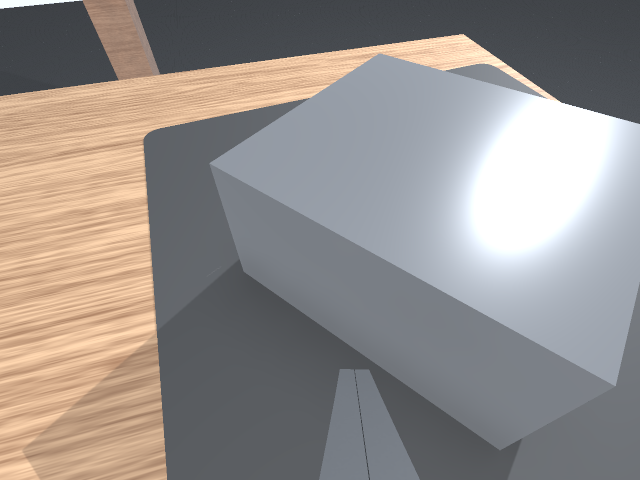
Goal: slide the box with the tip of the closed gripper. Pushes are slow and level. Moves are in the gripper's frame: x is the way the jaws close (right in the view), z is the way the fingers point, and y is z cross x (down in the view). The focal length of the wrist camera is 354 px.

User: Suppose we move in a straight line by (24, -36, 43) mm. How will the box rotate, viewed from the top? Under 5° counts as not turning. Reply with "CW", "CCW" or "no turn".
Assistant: no turn

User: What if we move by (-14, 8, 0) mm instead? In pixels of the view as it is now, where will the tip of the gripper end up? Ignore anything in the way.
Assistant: (306, 415)

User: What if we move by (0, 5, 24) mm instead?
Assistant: (349, 366)
